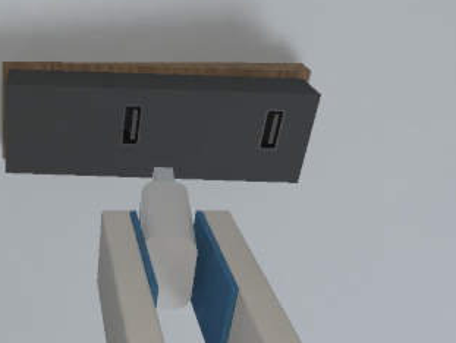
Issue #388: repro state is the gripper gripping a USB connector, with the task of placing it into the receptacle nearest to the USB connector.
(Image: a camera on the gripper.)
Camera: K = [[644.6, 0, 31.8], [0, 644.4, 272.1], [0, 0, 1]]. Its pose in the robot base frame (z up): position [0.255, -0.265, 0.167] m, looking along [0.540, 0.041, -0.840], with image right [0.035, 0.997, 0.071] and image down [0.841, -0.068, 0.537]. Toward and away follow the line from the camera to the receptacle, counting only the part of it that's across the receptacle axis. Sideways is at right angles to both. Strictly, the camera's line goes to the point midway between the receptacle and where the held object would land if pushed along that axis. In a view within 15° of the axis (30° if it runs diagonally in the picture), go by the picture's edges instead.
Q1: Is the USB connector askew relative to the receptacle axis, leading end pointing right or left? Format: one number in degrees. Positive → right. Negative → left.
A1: 5

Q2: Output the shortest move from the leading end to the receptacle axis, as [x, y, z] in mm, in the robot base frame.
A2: [6.0, -0.6, 0.0]

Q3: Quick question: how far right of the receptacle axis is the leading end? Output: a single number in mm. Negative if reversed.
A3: 2

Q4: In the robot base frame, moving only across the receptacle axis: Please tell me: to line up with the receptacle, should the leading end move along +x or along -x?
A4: +x

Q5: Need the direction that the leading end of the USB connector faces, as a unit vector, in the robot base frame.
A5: [0.07, 0.21, -0.97]

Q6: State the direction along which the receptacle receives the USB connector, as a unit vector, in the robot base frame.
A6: [0.01, 0.11, -0.99]

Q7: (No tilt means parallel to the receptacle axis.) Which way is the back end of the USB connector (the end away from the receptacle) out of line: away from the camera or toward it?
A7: Toward it

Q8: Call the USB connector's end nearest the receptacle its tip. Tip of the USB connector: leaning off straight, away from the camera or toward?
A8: Away

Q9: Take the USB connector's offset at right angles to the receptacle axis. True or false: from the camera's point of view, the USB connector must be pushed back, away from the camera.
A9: True

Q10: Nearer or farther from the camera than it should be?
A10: nearer

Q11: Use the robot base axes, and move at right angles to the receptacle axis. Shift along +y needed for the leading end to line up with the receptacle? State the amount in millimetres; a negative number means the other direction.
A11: -1
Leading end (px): (160, 191)
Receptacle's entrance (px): (131, 125)
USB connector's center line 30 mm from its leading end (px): (164, 249)
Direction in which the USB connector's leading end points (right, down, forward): [0.15, -0.48, 0.87]
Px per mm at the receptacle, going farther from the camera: 3.0
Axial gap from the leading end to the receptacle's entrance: 62 mm
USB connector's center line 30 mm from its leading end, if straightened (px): (181, 259)
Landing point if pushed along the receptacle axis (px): (134, 106)
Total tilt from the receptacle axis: 7°
